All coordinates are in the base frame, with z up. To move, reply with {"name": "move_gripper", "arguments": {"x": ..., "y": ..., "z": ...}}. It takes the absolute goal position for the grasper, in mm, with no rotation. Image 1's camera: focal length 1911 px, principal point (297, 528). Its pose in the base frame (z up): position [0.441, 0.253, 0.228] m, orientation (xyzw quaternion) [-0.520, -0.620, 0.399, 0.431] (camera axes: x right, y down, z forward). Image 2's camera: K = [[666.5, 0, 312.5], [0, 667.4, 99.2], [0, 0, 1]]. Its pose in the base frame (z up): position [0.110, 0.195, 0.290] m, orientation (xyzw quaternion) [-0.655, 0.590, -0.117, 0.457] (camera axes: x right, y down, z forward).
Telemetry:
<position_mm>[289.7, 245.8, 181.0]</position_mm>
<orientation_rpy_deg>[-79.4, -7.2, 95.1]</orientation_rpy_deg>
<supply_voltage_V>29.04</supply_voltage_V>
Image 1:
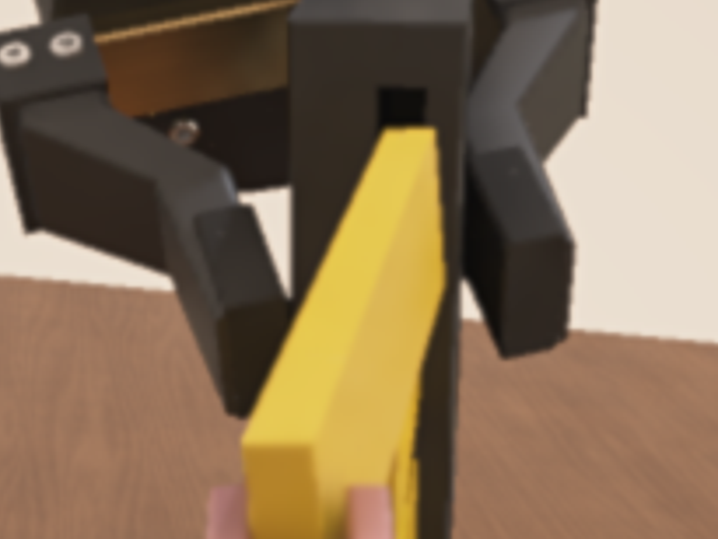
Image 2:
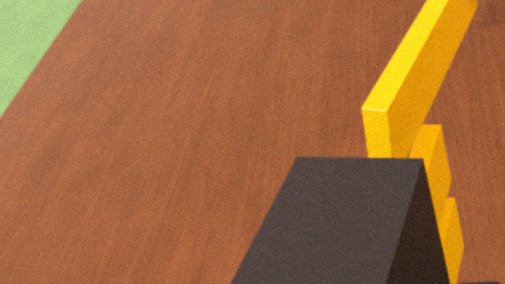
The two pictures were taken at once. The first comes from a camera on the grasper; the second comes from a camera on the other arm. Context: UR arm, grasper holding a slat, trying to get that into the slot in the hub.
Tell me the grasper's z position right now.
181.0
